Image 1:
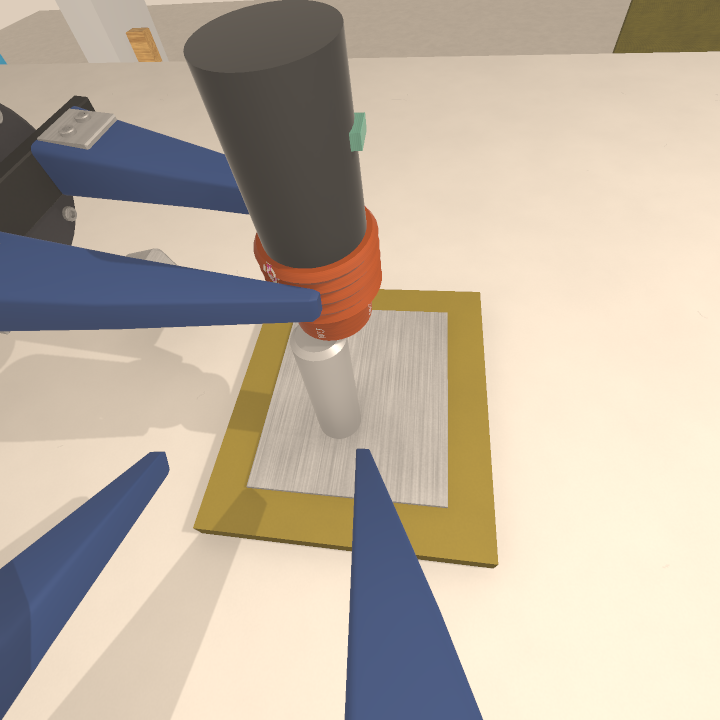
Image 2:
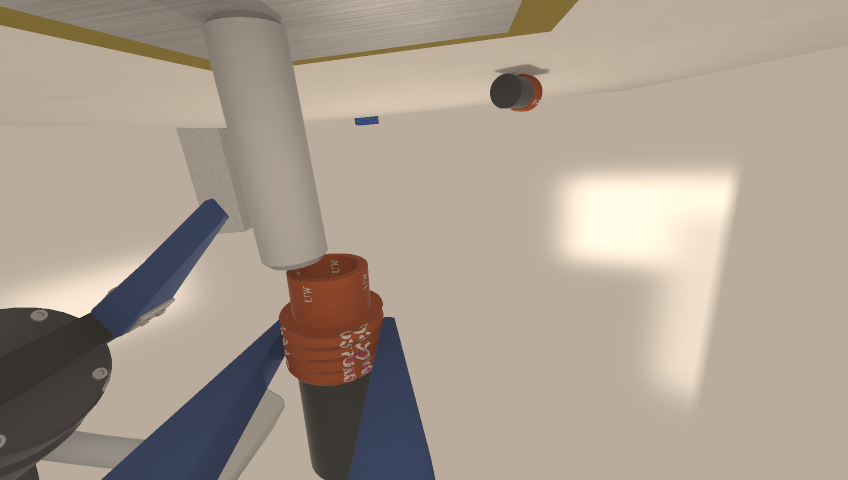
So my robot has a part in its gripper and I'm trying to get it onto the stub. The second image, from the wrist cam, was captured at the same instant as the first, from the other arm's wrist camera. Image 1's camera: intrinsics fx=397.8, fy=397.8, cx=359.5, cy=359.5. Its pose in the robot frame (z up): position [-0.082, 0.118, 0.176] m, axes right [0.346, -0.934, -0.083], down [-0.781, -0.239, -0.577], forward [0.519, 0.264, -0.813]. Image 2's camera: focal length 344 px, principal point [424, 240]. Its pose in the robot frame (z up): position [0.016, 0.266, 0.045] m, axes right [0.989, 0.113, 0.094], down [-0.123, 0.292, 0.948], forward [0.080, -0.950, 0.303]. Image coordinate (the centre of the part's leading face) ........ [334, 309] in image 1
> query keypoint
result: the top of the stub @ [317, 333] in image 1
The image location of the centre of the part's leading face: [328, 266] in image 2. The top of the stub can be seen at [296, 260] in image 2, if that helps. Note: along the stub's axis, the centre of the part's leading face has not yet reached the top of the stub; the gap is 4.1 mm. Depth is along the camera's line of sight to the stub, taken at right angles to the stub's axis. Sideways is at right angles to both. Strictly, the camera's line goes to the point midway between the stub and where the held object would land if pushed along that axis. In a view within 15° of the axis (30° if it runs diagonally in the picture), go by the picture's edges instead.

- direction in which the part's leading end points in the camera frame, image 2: [-0.02, -0.95, -0.30]
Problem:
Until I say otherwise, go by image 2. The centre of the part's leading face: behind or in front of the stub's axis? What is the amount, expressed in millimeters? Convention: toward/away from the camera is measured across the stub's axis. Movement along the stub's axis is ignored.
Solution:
behind, 1 mm
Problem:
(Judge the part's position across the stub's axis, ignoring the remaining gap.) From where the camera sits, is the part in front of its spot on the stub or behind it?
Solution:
behind
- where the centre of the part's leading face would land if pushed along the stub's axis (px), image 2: [325, 253]
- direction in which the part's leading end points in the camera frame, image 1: [0.11, 0.52, 0.85]
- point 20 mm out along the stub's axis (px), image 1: [305, 288]
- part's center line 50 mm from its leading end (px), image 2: [342, 397]
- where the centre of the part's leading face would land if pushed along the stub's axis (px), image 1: [336, 318]
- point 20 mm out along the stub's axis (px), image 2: [309, 320]
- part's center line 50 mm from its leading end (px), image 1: [296, 163]
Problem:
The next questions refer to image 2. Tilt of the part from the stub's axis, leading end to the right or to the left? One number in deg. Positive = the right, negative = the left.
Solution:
4
